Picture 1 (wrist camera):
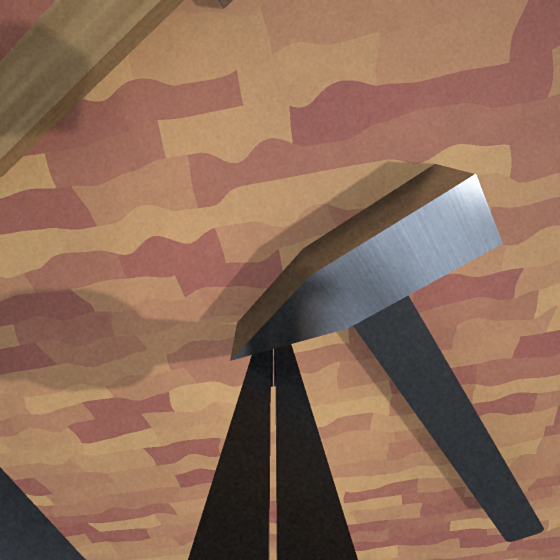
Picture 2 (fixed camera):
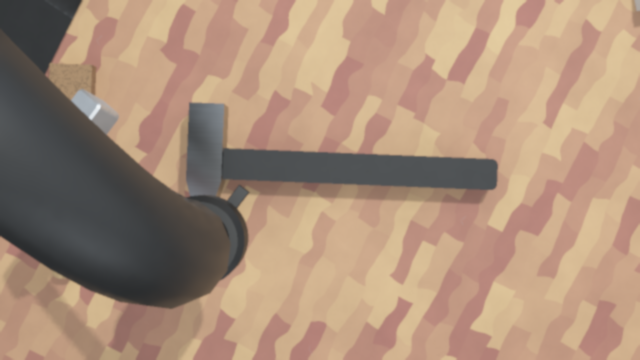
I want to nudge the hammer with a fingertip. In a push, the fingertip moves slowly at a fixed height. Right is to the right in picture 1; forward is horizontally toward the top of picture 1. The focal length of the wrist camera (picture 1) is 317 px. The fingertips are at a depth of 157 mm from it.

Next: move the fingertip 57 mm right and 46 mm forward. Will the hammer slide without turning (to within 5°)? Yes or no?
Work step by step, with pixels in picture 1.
The push goes from [273, 353] to [404, 267].
In picture 1, it goes mostly right.
The center of mass is at [377, 290].
The push's line passes through the center of mass.
Pushing right, through the center of mass, slides it with almost no turn.
Answer: Yes

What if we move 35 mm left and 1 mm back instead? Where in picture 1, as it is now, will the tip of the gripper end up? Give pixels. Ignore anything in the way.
[202, 355]
